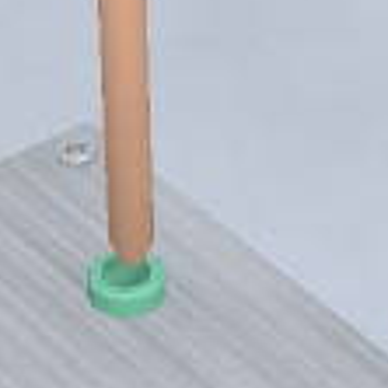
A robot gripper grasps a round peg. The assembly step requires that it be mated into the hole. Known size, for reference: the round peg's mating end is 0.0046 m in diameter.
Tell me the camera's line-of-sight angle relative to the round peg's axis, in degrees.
53

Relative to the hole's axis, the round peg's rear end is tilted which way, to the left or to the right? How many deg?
0°

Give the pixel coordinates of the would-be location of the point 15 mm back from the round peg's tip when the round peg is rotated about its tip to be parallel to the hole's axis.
[126, 140]

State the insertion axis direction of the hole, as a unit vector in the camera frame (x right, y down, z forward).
[0.00, 0.82, 0.58]

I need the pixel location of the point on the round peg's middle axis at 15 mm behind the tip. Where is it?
[127, 138]

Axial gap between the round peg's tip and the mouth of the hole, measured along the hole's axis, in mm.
2.3 mm

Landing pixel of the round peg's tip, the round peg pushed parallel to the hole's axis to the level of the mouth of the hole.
[133, 278]

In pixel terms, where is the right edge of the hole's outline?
[151, 270]

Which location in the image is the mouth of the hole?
[125, 271]

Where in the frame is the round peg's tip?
[132, 260]
